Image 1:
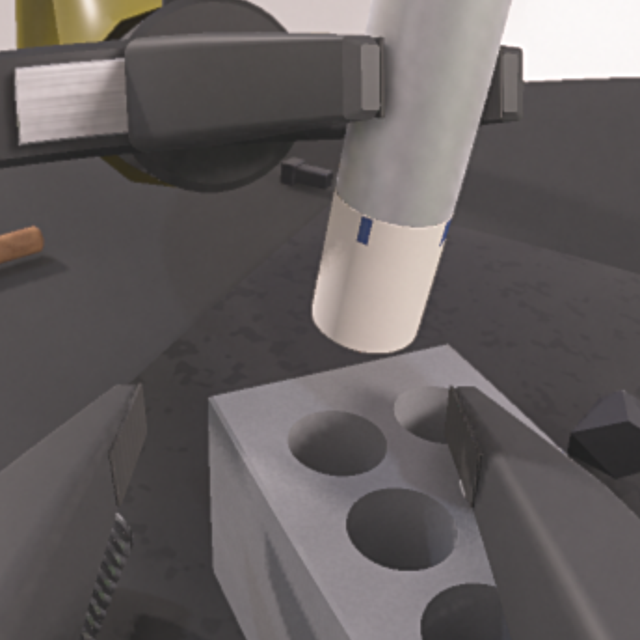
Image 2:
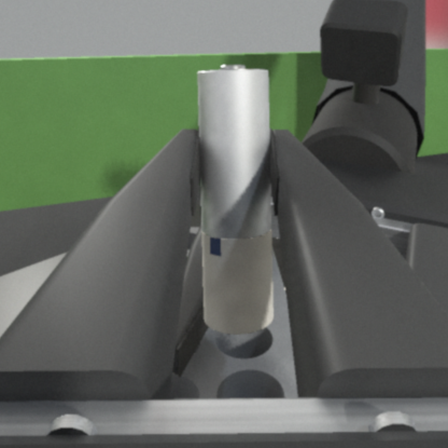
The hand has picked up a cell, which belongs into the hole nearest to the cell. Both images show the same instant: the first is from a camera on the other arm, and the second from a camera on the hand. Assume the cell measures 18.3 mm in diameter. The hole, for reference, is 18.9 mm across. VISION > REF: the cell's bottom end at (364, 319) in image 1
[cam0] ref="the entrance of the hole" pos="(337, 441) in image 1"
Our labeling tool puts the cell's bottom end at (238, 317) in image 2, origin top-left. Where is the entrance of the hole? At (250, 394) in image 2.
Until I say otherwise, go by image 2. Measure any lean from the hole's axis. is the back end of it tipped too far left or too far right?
left

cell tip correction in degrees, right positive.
-2

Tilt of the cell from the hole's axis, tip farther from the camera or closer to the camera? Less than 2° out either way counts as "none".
Closer

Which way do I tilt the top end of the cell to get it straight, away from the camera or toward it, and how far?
Toward the camera, 8 degrees

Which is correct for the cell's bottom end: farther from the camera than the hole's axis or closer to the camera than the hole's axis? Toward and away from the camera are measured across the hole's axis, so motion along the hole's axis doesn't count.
Closer

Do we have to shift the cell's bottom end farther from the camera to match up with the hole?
Yes
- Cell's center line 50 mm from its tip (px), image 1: (433, 32)
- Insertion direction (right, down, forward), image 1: [-0.07, 0.83, 0.55]
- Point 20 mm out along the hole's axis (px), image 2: (251, 329)
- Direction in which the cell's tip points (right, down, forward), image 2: [0.02, 1.00, 0.04]
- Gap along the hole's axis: 0.025 m
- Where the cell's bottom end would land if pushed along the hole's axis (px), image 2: (238, 400)
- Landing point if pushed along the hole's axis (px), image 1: (349, 431)
